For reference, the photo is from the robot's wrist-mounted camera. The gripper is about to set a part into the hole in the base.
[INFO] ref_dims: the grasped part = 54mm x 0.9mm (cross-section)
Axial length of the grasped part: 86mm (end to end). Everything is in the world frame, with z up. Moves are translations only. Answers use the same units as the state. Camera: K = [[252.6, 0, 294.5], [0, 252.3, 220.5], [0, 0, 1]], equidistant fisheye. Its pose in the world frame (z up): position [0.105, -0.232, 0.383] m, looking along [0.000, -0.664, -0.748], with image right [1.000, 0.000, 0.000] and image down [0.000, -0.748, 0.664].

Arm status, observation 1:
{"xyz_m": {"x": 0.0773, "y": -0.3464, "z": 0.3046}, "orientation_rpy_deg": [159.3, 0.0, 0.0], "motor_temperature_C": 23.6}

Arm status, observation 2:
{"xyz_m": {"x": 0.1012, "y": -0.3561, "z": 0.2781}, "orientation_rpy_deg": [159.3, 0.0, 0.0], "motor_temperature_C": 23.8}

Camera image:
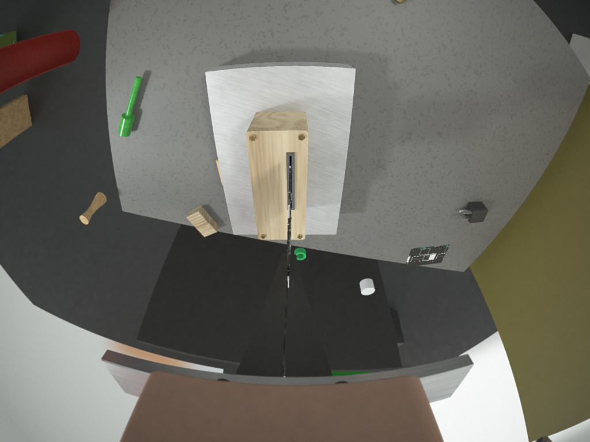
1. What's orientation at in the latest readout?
[159.3, 0.0, 0.0]
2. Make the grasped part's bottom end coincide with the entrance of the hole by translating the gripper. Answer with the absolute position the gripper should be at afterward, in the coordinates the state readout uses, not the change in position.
{"x": 0.1012, "y": -0.3557, "z": 0.2636}
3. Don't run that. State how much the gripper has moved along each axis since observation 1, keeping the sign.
{"x": 0.0239, "y": -0.0097, "z": -0.0265}
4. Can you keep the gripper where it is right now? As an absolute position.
{"x": 0.1012, "y": -0.3561, "z": 0.2781}
